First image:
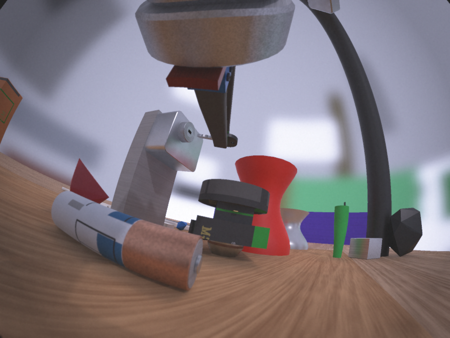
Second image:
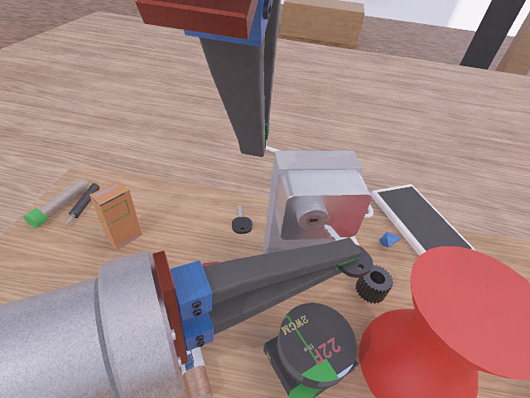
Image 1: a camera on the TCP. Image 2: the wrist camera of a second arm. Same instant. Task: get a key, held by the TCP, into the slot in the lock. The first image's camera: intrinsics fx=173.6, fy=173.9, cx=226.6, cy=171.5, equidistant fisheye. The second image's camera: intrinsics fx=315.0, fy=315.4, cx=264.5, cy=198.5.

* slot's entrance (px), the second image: (313, 220)
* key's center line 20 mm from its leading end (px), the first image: (214, 138)
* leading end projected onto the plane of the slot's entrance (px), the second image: (322, 220)
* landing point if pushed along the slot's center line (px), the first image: (192, 135)
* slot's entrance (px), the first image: (189, 131)
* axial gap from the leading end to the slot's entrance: 6.1 mm
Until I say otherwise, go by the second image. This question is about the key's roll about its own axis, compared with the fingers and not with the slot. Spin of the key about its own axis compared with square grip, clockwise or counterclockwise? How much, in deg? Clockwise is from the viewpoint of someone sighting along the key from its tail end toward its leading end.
Can't tell exactly from this view: probably between 19° clockwise and 25° counterclockwise. I'd look again from closer, or from another side.
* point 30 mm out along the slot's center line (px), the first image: (214, 131)
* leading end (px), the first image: (197, 135)
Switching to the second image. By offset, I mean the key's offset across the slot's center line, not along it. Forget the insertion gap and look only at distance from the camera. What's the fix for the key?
Move it toward the camera.
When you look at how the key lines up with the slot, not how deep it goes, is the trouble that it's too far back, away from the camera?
Yes
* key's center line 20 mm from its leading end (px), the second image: (340, 245)
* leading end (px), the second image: (324, 226)
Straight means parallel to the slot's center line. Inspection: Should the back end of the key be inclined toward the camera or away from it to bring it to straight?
The back end should be inclined 8° toward the camera.
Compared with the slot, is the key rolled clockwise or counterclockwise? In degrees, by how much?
Unclear from this view: somewhere between 34° clockwise and 10° counterclockwise. A closer look or another angle would help.
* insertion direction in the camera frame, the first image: [-0.93, -0.07, 0.35]
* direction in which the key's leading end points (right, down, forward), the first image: [-0.98, -0.19, 0.02]
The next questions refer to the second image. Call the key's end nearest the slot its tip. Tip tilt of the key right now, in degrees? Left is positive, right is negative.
+19°
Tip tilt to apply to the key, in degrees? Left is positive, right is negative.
-19°
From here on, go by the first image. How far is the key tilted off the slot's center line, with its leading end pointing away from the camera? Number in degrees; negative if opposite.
-17
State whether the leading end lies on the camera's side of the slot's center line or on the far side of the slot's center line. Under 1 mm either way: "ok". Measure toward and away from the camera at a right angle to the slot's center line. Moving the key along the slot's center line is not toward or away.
far side
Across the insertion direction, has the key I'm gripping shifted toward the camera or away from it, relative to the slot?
It has shifted away from the camera.
